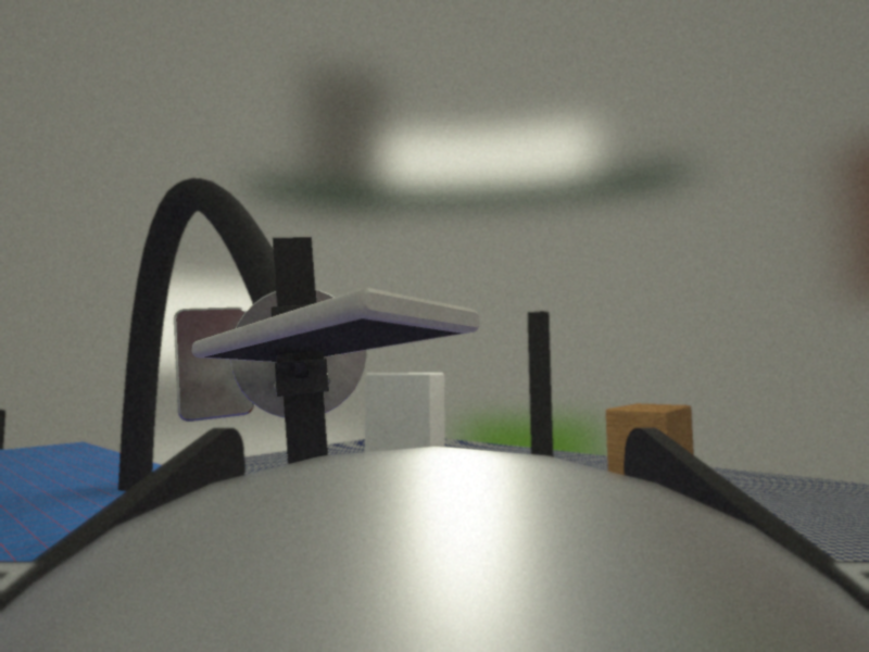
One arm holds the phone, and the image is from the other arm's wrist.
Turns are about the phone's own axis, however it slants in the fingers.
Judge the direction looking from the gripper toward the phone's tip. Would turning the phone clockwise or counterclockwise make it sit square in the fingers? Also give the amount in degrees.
Clockwise, 7 degrees
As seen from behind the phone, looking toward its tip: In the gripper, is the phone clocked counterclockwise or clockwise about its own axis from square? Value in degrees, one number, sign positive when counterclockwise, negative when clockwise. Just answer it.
7
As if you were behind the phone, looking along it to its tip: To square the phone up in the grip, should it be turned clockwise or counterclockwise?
Clockwise
